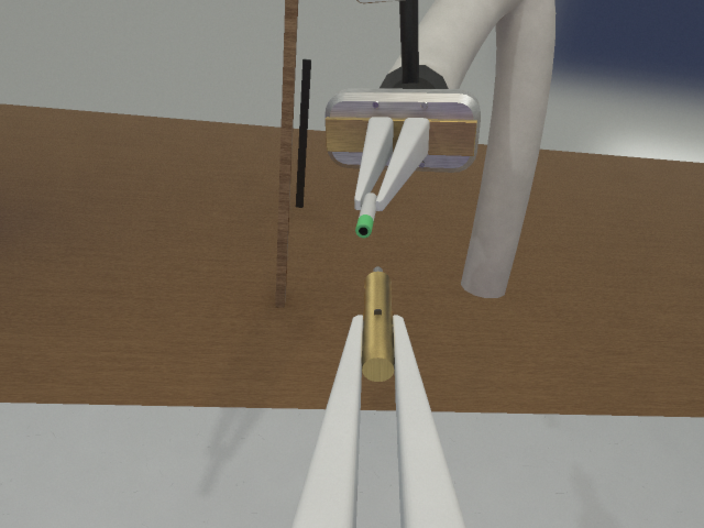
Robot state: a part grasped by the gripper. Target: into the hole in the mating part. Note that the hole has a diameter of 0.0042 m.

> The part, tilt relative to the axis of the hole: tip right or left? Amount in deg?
left, 4°
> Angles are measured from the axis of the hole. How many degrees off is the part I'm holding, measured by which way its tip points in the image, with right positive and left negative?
-4°
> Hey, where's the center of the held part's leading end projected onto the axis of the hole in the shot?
[355, 263]
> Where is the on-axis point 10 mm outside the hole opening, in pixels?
[360, 241]
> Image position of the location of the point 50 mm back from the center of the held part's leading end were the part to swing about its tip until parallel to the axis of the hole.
[365, 353]
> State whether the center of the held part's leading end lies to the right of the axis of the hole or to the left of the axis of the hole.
right
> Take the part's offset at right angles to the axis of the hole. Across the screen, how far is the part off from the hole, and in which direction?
9 mm to the right
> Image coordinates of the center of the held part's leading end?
[377, 270]
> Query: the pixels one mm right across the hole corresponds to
2.2
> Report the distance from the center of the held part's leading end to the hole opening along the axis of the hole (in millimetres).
29 mm
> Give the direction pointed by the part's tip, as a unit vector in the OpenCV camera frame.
[0.05, -0.50, 0.86]
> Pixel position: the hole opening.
[363, 231]
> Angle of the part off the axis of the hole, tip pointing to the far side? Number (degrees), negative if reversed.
1
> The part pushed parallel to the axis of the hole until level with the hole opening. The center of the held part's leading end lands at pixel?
[382, 237]
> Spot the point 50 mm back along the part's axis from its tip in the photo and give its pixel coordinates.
[378, 353]
